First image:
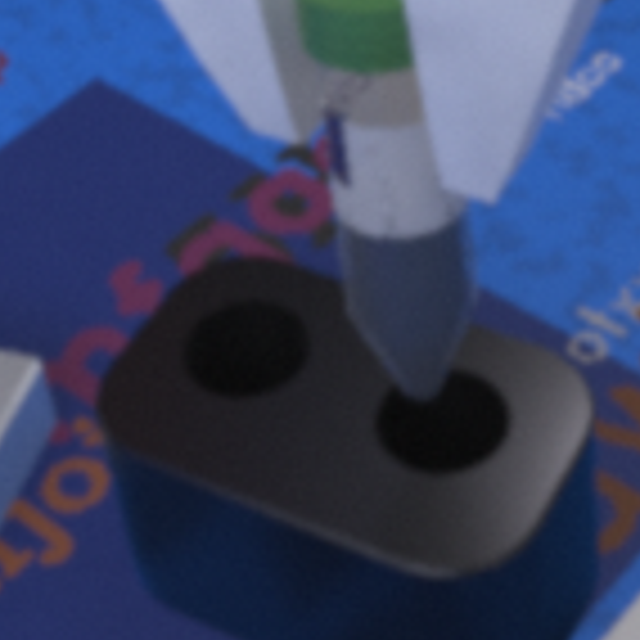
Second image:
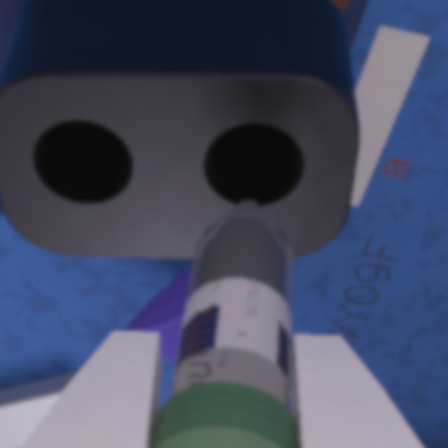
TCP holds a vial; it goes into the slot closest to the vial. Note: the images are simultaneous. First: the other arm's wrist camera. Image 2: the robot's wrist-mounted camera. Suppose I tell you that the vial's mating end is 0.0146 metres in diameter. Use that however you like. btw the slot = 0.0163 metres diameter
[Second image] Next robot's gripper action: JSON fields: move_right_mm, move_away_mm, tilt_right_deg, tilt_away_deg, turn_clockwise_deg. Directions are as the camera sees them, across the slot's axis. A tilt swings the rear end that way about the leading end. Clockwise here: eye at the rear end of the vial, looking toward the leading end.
{"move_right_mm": 0.9, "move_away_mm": -2.6, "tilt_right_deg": 3, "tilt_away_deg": 6, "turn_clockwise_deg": 0}
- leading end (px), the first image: [422, 388]
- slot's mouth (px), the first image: [442, 419]
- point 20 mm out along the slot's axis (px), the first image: [430, 301]
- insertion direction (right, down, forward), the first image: [0.11, 0.80, 0.59]
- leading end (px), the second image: [248, 210]
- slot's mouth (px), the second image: [253, 166]
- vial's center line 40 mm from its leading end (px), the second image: [231, 382]
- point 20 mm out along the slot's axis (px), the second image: [254, 248]
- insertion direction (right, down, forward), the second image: [0.03, -0.76, 0.65]
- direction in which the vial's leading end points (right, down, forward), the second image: [0.09, -0.69, 0.71]
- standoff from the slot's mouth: 8 mm
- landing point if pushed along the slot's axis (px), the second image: [248, 180]
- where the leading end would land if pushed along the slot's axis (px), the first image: [426, 433]

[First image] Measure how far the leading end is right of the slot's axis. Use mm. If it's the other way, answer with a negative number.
-2

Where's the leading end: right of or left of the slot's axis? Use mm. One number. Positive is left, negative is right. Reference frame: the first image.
2

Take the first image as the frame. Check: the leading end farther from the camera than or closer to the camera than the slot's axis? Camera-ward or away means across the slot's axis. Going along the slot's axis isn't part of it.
closer

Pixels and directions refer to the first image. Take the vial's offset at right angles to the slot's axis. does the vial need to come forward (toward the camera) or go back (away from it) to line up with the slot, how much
back, 2 mm
